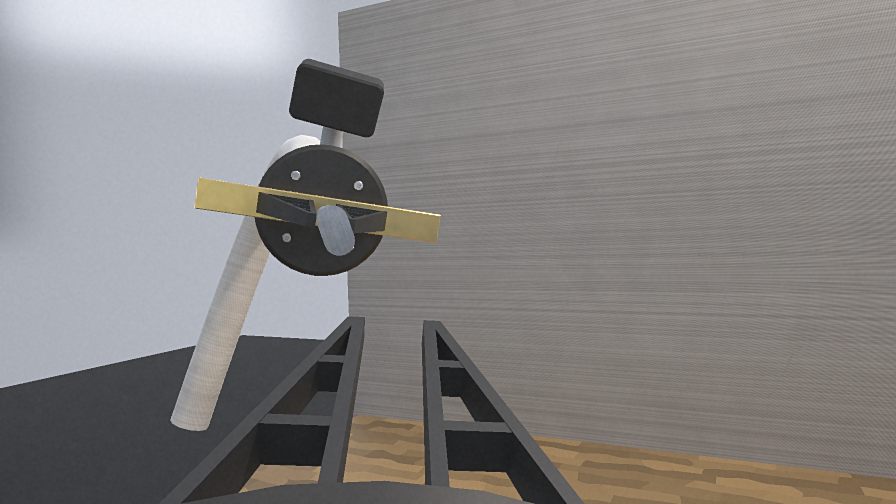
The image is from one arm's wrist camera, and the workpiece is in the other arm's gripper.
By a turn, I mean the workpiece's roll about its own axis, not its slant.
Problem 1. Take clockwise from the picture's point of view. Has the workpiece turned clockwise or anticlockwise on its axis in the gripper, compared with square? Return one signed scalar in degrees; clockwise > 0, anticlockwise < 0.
-27

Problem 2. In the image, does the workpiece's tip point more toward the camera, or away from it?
toward

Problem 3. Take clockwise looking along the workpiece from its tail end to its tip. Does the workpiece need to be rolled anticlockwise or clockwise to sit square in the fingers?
anticlockwise

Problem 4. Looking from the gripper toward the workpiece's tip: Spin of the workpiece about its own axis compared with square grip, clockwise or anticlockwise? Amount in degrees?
27° clockwise
